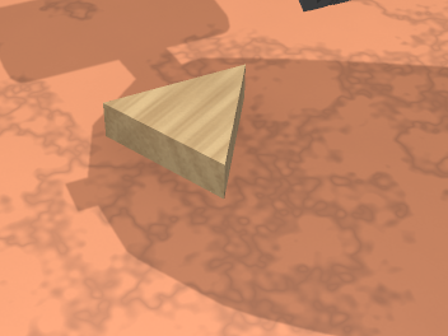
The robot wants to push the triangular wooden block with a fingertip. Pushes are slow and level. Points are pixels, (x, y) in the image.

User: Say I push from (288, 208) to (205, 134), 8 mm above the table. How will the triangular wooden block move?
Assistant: It slides, and turns clockwise by about 25° (seen from above).
